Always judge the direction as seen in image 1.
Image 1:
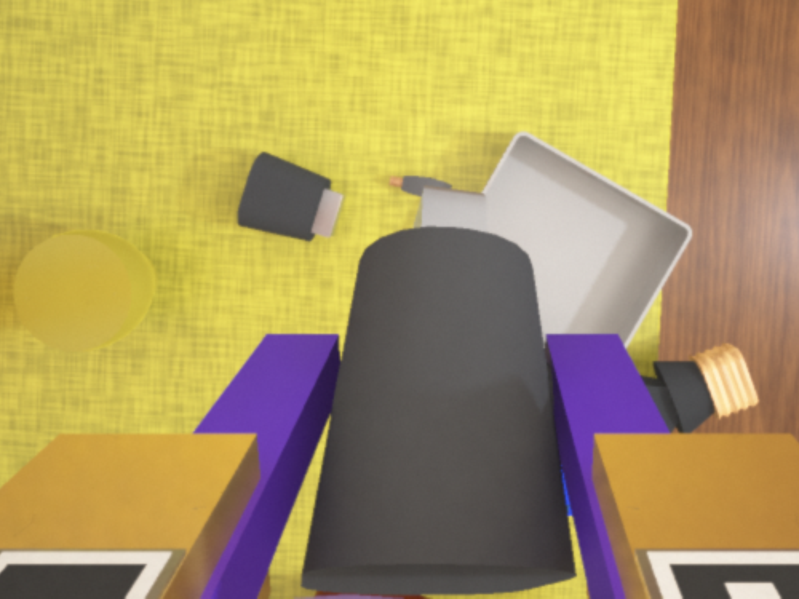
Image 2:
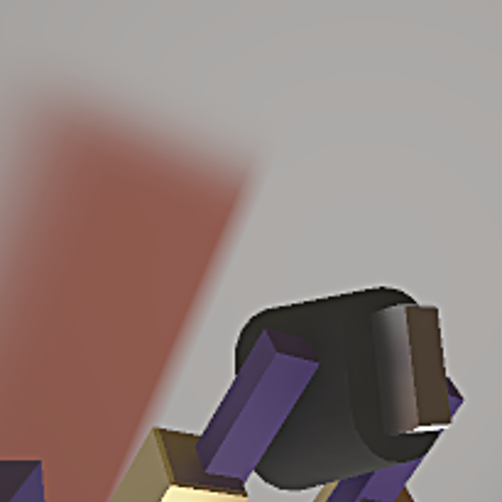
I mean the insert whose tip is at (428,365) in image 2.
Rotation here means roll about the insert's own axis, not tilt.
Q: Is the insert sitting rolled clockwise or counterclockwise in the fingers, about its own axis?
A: Clockwise
